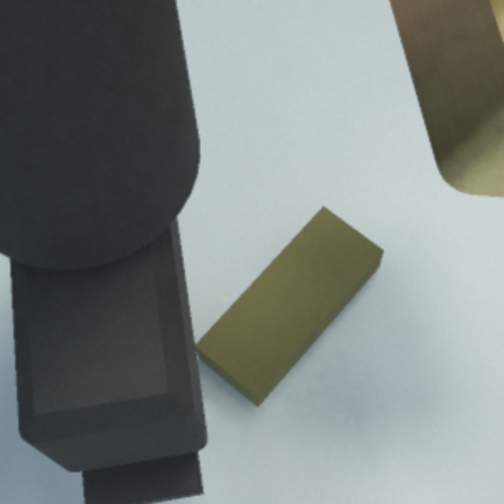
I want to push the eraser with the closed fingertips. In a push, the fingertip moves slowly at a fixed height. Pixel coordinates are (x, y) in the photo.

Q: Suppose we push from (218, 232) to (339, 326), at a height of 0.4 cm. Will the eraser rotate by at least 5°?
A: Yes.
